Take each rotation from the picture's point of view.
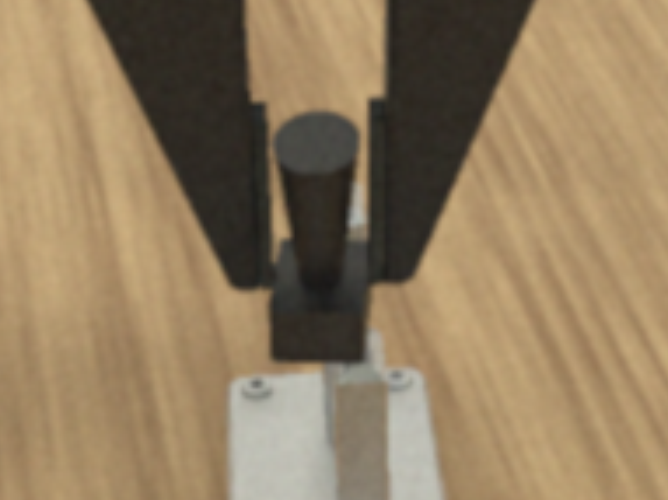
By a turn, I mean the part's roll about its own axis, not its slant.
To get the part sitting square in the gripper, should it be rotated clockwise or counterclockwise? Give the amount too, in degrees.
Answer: Counterclockwise, 7.4 degrees
